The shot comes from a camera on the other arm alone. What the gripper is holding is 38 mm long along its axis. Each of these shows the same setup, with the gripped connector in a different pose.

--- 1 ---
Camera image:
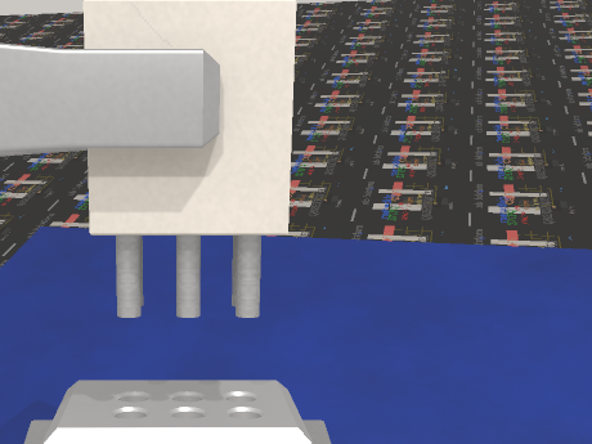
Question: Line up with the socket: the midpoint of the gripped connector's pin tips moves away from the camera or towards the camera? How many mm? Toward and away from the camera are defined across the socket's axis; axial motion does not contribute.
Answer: 0.0 mm
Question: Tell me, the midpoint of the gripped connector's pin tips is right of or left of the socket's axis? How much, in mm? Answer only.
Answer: 0.0 mm
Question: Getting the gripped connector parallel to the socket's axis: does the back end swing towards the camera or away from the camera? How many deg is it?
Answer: 0°
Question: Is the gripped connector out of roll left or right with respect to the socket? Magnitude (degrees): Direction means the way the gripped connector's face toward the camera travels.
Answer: 0°
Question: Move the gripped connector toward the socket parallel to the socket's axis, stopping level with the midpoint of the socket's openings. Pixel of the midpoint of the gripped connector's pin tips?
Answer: (187, 404)

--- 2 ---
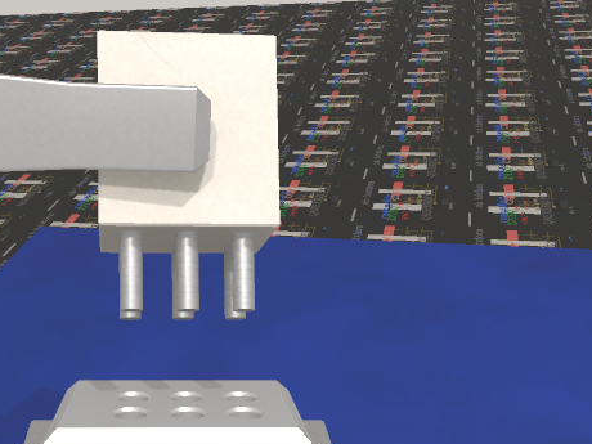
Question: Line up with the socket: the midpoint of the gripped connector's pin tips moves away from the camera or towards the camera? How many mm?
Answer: 5.5 mm towards
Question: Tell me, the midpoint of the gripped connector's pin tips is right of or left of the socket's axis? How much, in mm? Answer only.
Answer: 0.3 mm left
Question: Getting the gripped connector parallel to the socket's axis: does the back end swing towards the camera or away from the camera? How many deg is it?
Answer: 19° towards
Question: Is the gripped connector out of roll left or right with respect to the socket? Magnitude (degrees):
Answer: 5° right
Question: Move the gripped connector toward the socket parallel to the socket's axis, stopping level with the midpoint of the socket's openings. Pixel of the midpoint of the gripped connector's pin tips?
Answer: (185, 393)

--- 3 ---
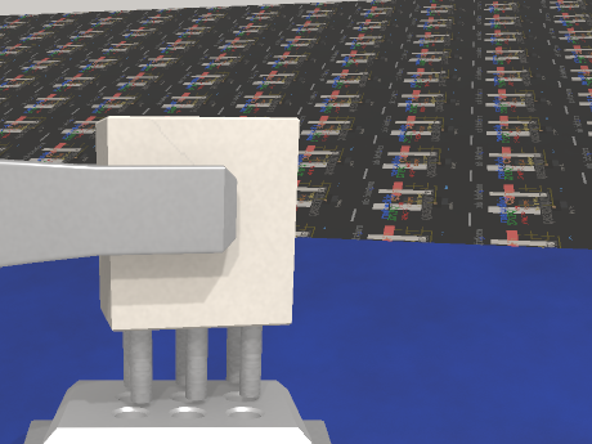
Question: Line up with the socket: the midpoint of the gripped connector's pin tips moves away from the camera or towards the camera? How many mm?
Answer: 4.6 mm towards
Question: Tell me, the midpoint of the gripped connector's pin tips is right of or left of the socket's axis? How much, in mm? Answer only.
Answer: 0.5 mm right
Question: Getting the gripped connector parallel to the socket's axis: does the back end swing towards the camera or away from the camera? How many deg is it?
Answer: 0°
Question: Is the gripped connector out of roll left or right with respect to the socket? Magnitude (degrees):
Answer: 10° right
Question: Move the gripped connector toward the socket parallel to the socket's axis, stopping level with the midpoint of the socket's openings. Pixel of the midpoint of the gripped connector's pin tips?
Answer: (190, 395)

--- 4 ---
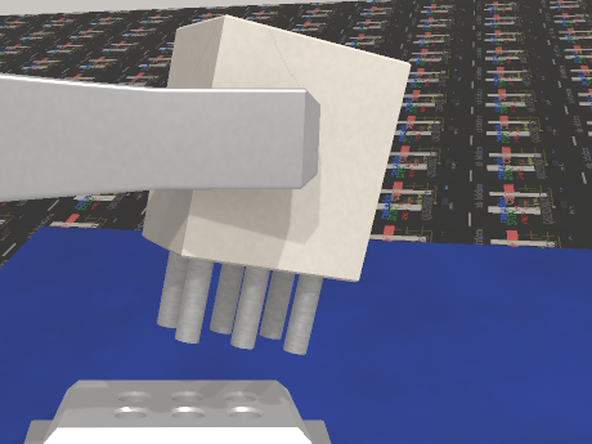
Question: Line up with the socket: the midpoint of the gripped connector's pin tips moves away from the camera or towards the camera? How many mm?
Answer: 1.8 mm away
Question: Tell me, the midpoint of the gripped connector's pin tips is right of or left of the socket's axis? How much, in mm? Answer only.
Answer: 6.0 mm right
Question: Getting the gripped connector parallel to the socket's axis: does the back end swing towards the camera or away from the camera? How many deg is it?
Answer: 0°
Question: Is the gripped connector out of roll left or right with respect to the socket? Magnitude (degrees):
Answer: 19° right
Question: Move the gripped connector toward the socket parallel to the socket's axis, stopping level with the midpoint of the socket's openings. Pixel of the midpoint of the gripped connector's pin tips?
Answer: (229, 408)

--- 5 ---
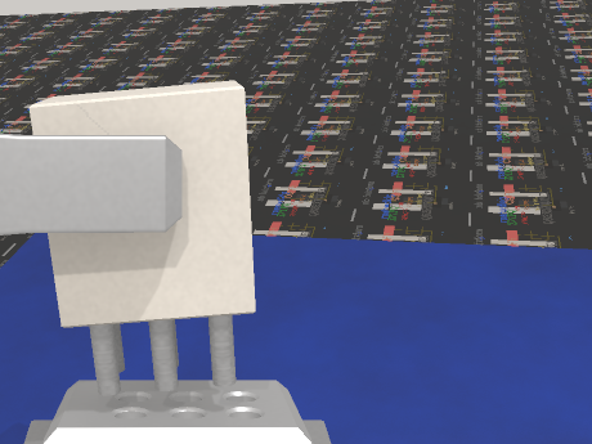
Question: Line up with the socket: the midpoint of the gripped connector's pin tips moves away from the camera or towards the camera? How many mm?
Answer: 0.1 mm towards
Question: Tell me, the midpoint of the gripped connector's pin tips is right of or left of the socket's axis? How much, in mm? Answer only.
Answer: 2.9 mm left
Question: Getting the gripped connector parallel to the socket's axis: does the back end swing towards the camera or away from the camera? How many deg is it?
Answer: 7° away
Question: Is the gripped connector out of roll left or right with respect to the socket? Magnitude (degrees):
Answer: 1° left
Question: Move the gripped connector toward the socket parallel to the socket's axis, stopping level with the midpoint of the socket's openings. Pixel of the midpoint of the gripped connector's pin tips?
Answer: (167, 404)
